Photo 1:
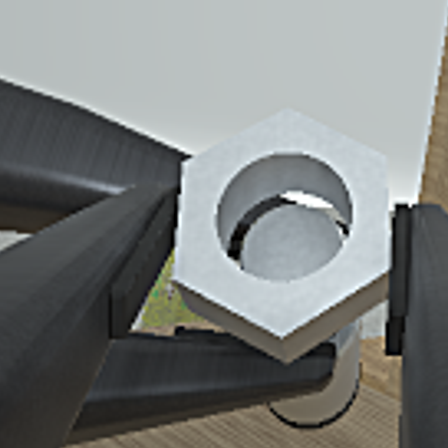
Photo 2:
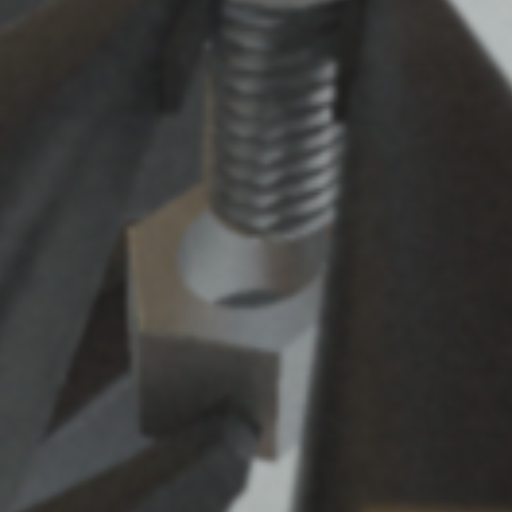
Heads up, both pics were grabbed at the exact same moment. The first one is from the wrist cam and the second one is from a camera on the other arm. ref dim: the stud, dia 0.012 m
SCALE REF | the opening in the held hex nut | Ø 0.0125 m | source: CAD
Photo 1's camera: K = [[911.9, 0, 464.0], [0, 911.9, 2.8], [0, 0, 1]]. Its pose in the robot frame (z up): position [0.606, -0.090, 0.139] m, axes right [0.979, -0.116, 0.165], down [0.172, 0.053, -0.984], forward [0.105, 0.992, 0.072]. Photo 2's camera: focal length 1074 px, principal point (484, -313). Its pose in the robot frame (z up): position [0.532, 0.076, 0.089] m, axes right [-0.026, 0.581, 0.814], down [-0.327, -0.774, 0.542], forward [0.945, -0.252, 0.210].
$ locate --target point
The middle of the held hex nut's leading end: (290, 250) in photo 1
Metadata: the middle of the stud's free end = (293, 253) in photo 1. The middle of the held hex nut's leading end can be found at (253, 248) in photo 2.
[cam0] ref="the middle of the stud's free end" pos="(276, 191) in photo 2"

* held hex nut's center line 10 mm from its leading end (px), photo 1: (285, 215)
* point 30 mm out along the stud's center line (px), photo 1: (275, 133)
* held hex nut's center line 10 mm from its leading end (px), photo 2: (249, 345)
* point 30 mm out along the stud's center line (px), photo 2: (262, 476)
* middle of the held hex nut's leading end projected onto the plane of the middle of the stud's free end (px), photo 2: (256, 187)
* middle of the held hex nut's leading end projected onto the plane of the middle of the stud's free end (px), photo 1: (293, 269)

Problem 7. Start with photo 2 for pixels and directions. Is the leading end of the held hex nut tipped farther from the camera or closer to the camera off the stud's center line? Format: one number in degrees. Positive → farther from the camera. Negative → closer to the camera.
0

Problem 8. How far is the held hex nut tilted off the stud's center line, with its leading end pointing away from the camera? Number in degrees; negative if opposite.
0

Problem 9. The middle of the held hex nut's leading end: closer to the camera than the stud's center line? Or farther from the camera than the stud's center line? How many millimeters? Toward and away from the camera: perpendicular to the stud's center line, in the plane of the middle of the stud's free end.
1 mm farther

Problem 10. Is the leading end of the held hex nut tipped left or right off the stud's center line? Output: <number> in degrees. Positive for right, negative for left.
0

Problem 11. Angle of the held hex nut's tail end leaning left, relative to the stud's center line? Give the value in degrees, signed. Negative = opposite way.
0
